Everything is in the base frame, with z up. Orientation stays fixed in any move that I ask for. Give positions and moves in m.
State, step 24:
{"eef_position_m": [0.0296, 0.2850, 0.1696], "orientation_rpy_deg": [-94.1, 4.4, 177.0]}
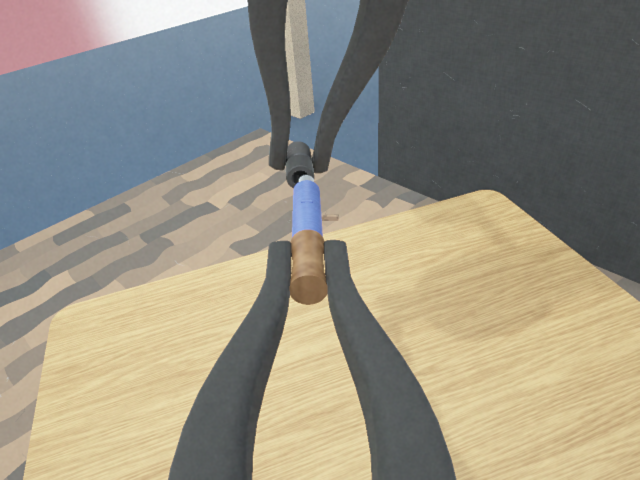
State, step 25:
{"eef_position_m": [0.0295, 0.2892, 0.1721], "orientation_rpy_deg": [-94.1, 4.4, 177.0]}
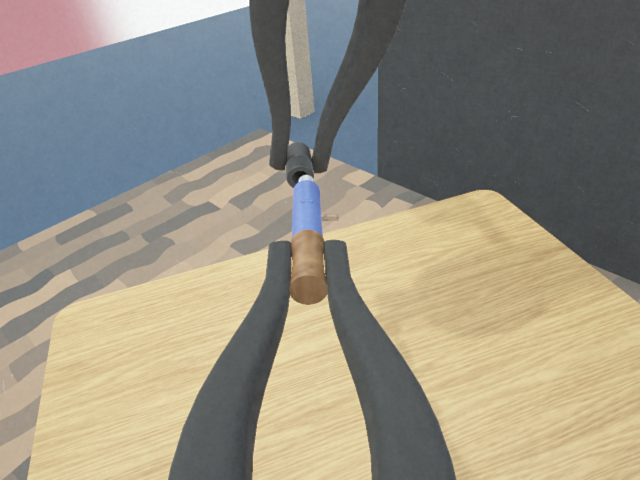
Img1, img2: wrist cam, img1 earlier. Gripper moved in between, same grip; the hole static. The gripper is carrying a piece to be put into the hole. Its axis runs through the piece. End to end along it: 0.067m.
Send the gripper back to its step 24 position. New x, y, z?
[0.0296, 0.2850, 0.1696]
